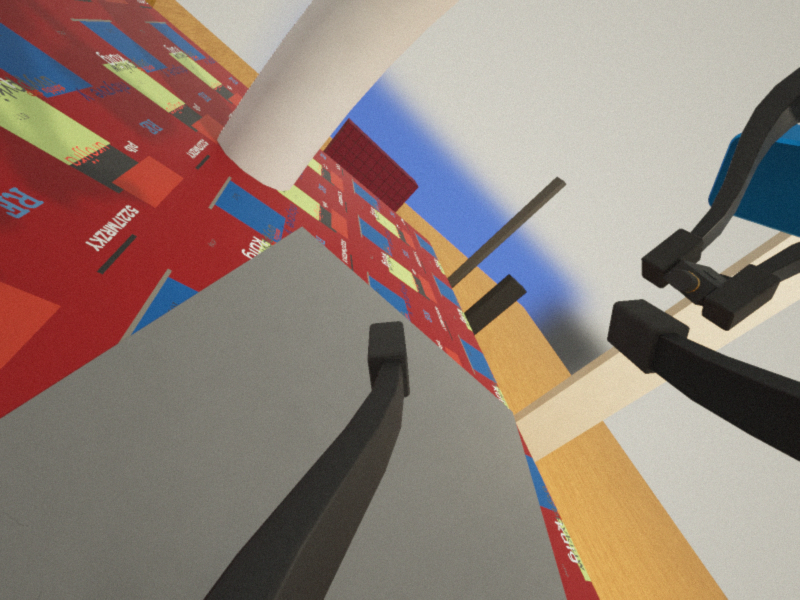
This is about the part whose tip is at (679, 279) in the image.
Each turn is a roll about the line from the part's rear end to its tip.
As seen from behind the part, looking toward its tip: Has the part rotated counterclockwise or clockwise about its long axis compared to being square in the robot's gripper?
counterclockwise
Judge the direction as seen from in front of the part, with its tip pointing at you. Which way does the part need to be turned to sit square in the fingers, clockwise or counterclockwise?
counterclockwise
